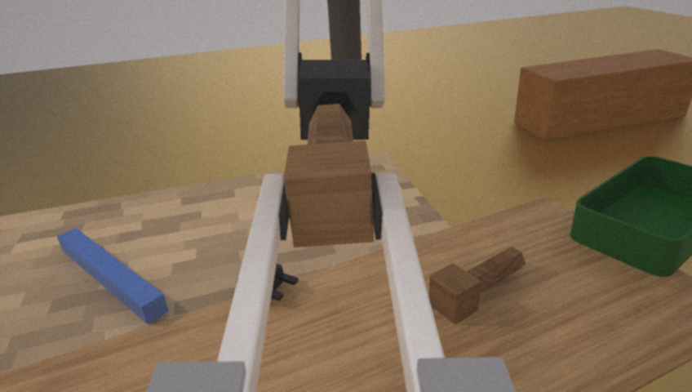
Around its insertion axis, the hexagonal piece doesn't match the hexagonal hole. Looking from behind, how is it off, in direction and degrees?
Counter-clockwise by 4.2°

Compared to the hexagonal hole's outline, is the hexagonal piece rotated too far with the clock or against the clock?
against

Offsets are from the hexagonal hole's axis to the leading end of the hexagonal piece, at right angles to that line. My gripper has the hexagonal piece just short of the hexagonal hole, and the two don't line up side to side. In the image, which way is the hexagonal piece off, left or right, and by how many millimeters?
Left, 2 mm

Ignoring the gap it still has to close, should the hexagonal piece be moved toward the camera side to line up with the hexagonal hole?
Yes

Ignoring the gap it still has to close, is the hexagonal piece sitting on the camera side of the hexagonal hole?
No

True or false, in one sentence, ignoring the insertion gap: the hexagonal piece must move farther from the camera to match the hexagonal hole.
False, it must not move farther from the camera.
